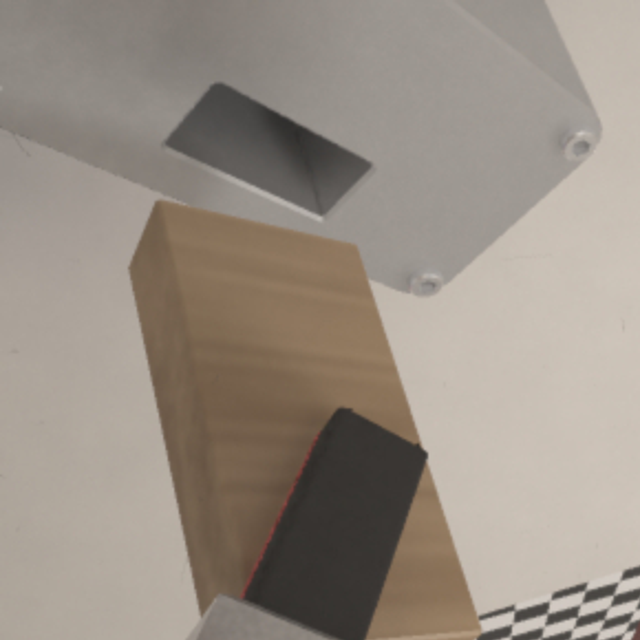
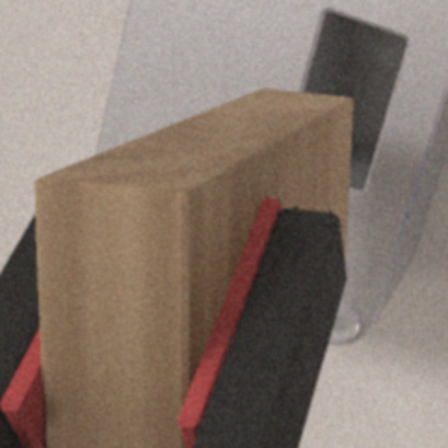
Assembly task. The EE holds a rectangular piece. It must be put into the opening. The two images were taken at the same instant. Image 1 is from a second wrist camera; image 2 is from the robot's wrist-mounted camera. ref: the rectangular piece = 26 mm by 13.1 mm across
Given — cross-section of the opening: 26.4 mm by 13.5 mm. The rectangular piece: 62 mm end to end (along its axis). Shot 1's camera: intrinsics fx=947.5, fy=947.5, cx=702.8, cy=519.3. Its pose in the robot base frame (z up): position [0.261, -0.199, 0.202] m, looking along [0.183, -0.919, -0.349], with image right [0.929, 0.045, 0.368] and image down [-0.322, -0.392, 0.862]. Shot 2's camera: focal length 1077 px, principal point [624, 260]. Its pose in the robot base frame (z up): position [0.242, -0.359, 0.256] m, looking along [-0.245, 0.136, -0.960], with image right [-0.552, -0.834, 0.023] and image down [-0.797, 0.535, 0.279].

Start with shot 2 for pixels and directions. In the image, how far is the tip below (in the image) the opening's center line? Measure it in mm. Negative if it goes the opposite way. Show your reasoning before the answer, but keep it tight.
Tip at [304, 182], opening at [344, 103]
Gap along the axis ≈ 21.8 mm
Pushed straight in, it lands at [339, 154]
Its miss has a component of 51.3 px toward the bottom of the picture
Scale that way ≈ 6.15 px/mm
Offset = 51.3 / 6.15 = 8.3 mm
Answer: 8.3
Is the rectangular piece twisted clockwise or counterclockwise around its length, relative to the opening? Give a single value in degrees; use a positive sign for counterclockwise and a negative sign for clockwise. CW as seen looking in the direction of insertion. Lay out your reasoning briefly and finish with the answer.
Across its tip, its midline runs from [301, 265] to [306, 95]
Matched to the opening, that would run from [281, 261] to [327, 100]
So it's rolled about 13° counterclockwise
Answer: 13
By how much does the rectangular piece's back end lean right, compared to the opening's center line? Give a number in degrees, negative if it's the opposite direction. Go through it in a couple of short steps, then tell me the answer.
Tip at [304, 182]
50 mm back along its center line: [165, 288]
If it were straight, that would be at [171, 288]
The difference has a component of 6.7 px left
At about 10.17 px/mm, that's 6.7 / 10.17 = 0.7 mm
Its back end leans asin(0.7 / 50) = 1° that way, so its tip points right
Answer: -1
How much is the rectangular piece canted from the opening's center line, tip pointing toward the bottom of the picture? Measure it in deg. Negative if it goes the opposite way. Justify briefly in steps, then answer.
Tip at [304, 182]
50 mm back along its center line: [165, 288]
If it were straight, that would be at [171, 288]
The difference has a component of 0.1 px toward the bottom of the picture
At about 9.68 px/mm, that's 0.1 / 9.68 = 0.0 mm
Its back end leans asin(0.0 / 50) = 0° that way
Answer: 0
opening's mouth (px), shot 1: [275, 158]
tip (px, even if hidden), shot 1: [247, 254]
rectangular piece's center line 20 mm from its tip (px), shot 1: [279, 372]
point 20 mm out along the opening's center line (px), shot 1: [304, 259]
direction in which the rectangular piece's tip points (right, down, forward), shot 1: [-0.37, -0.86, 0.36]
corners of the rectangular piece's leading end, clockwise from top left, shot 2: [263, 90], [350, 100], [343, 270], [259, 261]
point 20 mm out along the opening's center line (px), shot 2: [312, 122]
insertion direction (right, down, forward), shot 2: [-0.02, -0.28, 0.96]
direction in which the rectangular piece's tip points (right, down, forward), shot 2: [-0.01, -0.28, 0.96]
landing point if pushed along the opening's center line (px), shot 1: [217, 139]
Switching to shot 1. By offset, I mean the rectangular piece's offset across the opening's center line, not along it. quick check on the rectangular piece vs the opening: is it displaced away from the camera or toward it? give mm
toward the camera, 4.7 mm
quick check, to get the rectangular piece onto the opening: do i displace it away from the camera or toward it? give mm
away from the camera, 4.7 mm
